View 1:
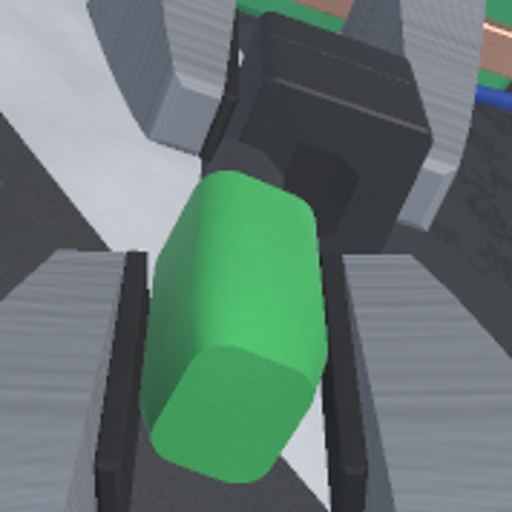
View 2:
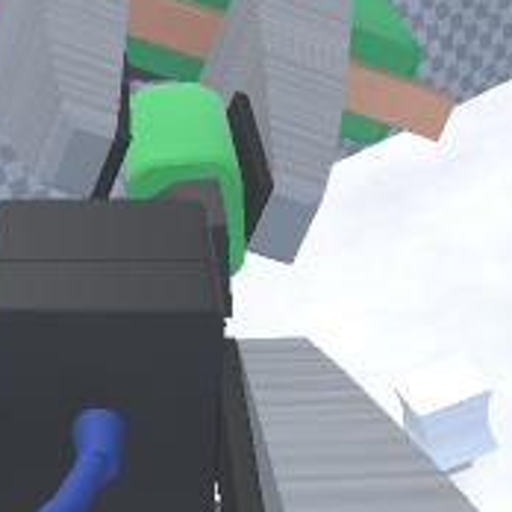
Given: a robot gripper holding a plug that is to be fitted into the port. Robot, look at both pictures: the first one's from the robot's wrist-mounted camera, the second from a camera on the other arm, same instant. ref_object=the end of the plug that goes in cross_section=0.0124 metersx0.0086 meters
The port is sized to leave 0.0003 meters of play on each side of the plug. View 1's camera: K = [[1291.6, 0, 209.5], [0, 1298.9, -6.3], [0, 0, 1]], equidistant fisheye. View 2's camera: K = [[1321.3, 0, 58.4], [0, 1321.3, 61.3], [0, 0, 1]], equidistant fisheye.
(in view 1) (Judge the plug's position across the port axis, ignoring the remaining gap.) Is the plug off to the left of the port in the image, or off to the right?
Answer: It's off to the left.

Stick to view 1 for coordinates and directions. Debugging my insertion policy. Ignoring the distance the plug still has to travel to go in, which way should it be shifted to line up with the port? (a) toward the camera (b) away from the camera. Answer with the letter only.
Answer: b

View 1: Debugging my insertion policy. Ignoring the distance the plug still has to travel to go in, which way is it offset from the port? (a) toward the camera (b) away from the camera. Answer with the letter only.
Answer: a

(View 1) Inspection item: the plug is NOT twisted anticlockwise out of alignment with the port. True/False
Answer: True

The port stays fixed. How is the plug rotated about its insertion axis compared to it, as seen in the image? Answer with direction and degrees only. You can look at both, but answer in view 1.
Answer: clockwise 5 degrees
